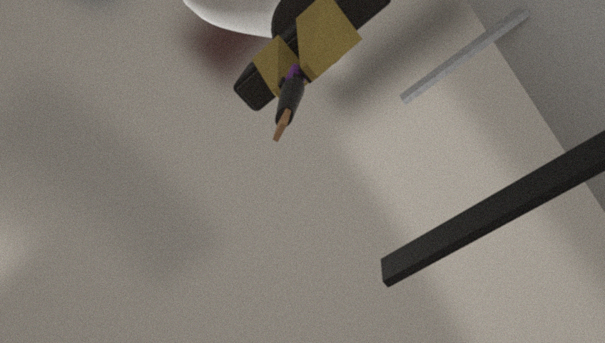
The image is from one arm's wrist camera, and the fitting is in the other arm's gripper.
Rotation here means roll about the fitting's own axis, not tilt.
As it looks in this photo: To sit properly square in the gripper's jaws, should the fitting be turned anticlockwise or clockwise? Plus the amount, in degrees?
clockwise, 22 degrees

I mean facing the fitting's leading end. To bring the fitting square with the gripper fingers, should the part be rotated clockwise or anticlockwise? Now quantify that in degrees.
clockwise, 22 degrees

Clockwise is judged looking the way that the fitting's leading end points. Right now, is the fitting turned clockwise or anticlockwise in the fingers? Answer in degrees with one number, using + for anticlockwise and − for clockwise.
-22
